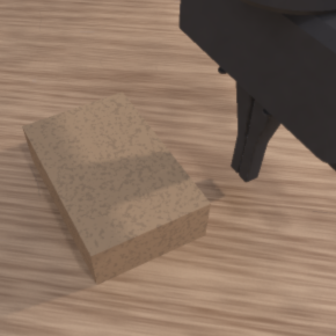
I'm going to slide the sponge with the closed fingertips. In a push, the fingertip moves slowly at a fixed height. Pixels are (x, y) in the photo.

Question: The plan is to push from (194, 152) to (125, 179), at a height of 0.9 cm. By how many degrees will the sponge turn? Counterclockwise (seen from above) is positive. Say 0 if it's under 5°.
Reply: 0
